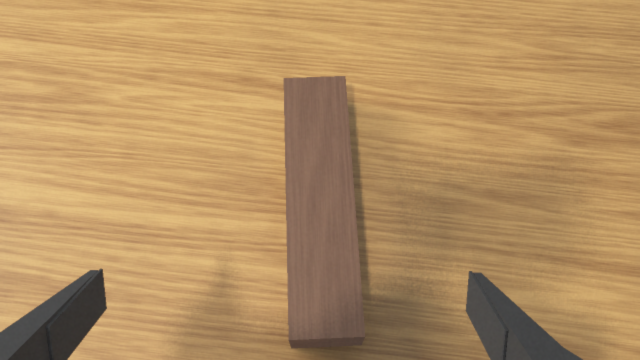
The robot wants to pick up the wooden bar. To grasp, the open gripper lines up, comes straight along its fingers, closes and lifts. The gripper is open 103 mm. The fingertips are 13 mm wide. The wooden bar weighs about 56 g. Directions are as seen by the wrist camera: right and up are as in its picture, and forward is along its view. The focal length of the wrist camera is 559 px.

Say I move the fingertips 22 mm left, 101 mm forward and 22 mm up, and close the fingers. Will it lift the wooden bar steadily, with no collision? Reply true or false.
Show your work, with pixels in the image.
Open fingertips: [140, 200] and [362, 201]
Their height above the table: 17 mm
Way in: clear.
The fingers overlap it by 12 mm from their tips.
Width at the pads: 31 mm
Once gripped, the pads press on it head-on.
Weight: about 56 g
Center of mass: [320, 203]
The pads can hold that.
Answer: true

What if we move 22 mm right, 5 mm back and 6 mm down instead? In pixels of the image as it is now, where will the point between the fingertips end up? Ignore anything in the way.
[362, 314]

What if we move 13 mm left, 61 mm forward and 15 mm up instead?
[263, 221]
